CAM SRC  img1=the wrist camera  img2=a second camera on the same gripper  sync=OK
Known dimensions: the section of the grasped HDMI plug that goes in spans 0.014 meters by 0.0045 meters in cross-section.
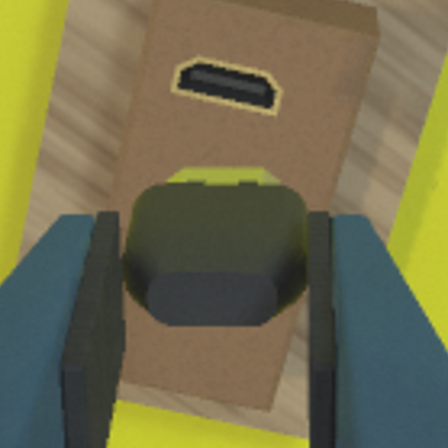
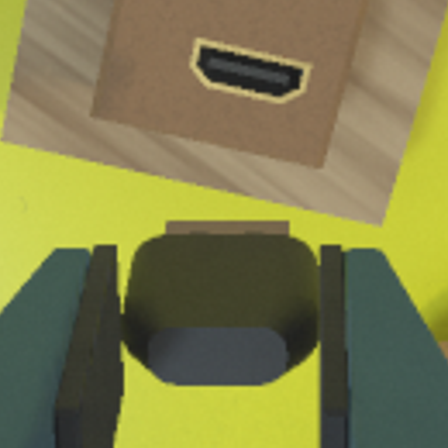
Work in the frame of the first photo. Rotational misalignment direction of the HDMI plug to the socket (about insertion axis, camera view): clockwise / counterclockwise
counterclockwise

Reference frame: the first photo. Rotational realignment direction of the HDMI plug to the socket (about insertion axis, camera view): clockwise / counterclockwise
clockwise

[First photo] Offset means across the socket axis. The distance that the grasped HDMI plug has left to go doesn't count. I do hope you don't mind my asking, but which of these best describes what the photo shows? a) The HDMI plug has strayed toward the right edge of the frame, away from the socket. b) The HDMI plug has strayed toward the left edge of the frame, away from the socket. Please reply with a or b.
a

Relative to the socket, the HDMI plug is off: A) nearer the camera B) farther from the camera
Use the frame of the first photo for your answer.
A

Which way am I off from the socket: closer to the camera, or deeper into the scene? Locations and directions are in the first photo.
Closer to the camera.
